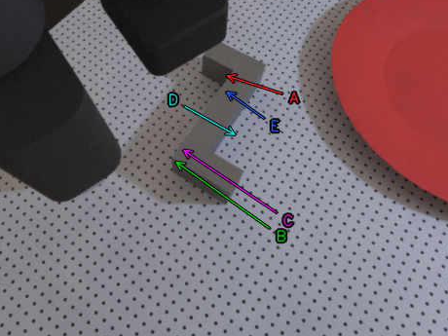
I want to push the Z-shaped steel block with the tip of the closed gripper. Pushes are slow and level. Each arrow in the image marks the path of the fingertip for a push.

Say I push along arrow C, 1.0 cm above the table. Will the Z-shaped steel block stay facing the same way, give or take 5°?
No
